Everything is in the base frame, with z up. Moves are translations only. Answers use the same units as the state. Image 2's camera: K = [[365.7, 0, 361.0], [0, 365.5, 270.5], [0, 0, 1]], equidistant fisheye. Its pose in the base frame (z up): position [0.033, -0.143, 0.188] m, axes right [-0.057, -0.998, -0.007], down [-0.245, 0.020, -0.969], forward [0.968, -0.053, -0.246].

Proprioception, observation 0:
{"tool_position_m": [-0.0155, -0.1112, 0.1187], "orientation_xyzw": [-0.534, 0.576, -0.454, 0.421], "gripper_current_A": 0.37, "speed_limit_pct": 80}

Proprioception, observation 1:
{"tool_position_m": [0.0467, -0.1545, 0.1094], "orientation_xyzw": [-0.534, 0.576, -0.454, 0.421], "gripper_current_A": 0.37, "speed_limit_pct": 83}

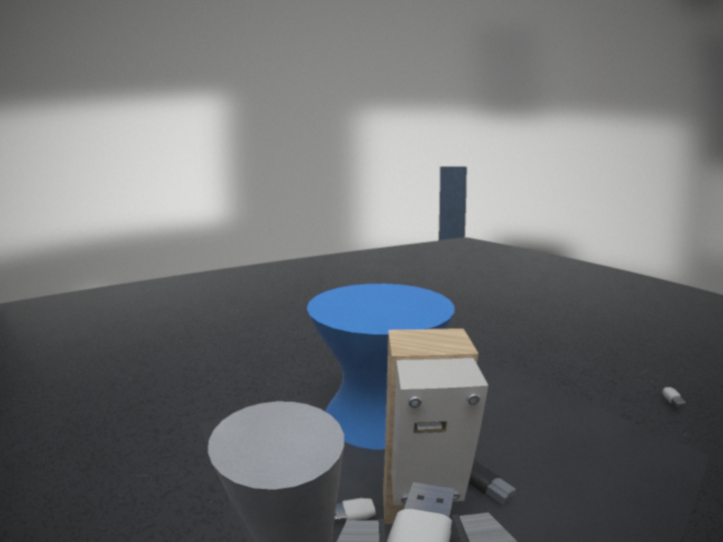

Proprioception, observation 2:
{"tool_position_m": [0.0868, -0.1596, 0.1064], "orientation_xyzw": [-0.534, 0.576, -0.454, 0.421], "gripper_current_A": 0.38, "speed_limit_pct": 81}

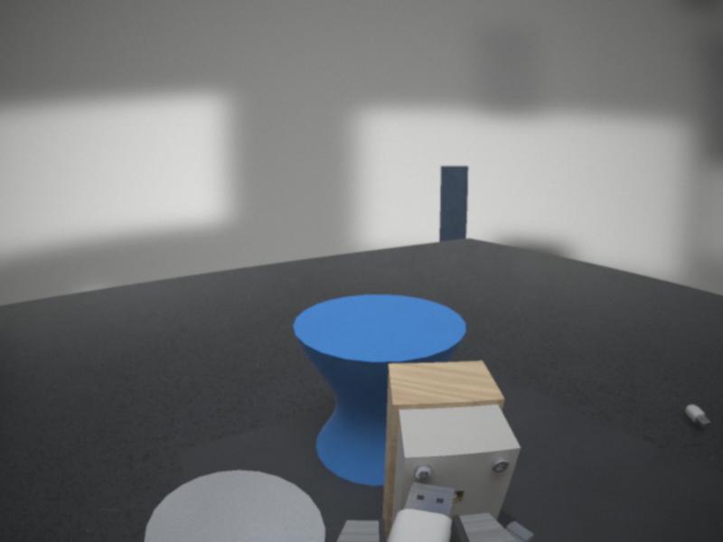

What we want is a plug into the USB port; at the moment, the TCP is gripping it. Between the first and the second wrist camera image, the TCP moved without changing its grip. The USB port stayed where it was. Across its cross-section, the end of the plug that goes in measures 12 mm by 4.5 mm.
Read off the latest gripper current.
0.38 A
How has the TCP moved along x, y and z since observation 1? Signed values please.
[0.0401, -0.0051, -0.0030]
